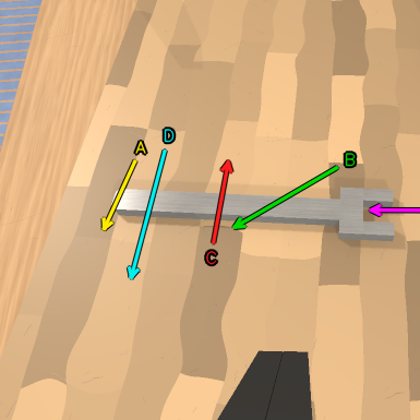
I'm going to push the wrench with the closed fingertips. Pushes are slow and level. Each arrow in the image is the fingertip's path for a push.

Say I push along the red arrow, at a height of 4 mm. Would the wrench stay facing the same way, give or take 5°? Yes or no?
No
